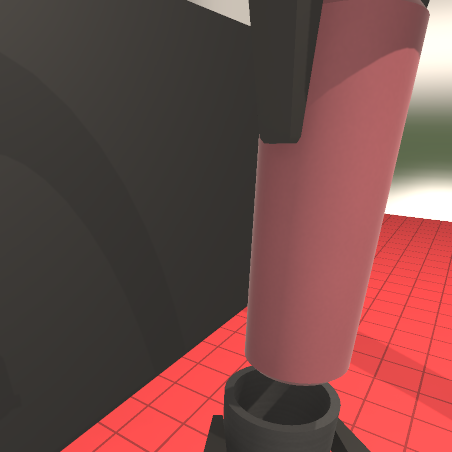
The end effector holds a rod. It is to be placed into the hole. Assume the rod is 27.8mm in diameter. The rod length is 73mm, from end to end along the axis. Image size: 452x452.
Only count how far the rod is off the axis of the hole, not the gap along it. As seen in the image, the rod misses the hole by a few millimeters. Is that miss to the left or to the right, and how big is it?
To the right, 3 mm
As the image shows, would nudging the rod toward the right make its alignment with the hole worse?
Yes
